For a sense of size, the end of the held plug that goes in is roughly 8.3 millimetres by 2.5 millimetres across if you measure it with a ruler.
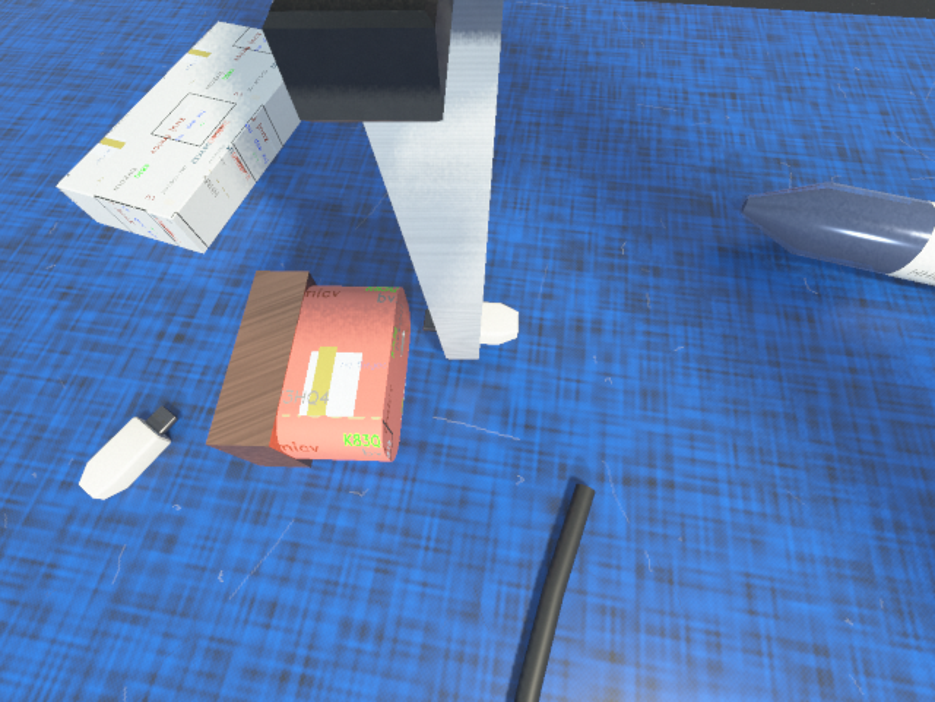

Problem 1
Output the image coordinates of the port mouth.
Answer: (402, 343)

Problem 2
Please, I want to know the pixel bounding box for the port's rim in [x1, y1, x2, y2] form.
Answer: [400, 330, 404, 356]

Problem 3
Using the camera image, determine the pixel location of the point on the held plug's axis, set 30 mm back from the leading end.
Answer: (513, 324)

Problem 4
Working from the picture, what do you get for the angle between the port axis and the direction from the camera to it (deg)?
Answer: 79°

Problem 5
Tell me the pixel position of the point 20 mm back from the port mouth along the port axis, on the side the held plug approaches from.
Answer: (463, 344)

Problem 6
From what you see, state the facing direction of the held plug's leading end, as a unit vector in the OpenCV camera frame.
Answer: [-1.00, -0.06, 0.05]

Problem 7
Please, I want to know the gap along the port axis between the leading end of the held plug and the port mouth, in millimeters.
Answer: 7 mm

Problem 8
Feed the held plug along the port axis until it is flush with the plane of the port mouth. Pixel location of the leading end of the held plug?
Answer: (405, 319)

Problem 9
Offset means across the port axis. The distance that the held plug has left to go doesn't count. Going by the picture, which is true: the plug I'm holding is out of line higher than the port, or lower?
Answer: higher

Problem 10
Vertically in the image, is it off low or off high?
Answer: High

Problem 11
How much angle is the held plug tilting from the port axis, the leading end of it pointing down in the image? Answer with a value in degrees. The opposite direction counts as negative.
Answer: -2

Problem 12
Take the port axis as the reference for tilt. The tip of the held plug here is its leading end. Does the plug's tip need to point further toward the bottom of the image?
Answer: Yes

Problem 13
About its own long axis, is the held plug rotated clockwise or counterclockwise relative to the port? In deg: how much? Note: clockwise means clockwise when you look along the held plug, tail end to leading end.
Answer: Unclear from this view: somewhere between 14° clockwise and 14° counterclockwise. A closer look or another angle would help.

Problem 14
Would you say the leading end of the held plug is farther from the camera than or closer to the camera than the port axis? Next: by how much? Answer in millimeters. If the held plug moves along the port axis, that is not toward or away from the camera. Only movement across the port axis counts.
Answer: Hard to tell from this view: probably between 3 mm closer and 8 mm farther. I'd look again from closer, or from another side.

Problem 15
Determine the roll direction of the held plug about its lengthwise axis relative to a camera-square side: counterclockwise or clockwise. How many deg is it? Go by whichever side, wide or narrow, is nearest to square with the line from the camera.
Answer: Hard to tell from this view: somewhere between 36° clockwise and 8° clockwise. A closer look or another angle would help.
